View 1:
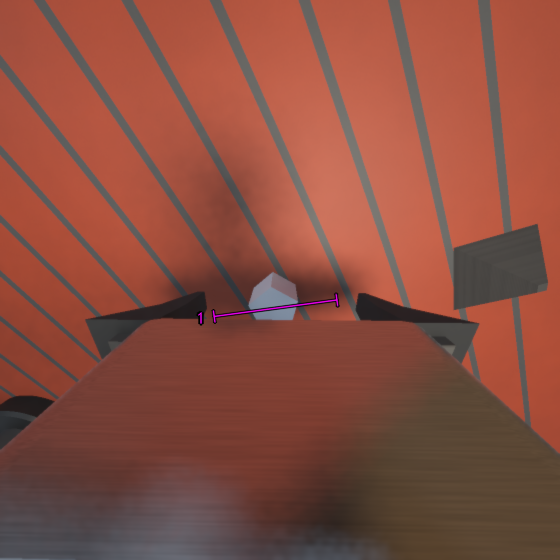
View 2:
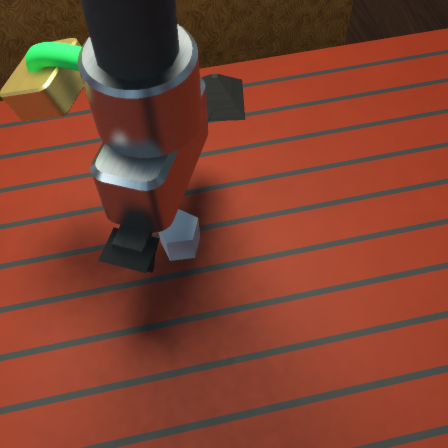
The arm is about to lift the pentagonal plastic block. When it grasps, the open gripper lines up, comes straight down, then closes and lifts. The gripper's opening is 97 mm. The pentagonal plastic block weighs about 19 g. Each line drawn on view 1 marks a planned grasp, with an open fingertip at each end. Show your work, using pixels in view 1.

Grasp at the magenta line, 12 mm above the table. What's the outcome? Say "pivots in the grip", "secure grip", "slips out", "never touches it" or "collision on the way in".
Open fingertips: [214, 316] and [336, 300]
Way in: clear.
The fingers overlap it by 17 mm from their tips.
Width at the pads: 30 mm
Once gripped, the pads press on it about 20° from head-on.
Weight: about 19 g
Center of mass: [274, 300], 10 mm horizontally from the middle of where it's gripped
The pads can hold that.
Answer: secure grip
